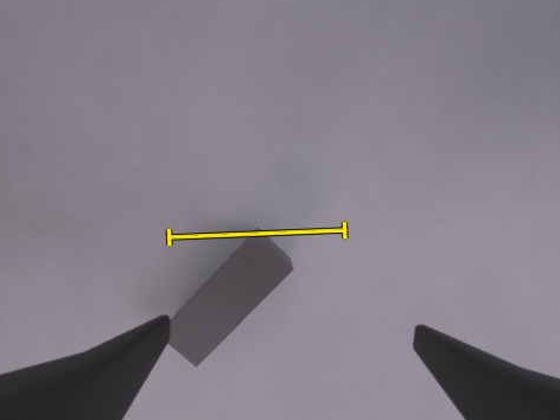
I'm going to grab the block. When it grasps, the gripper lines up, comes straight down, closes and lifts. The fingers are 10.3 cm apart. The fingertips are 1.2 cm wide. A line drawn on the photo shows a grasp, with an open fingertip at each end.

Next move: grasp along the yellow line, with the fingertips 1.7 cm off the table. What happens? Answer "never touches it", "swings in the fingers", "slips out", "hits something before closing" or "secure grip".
slips out
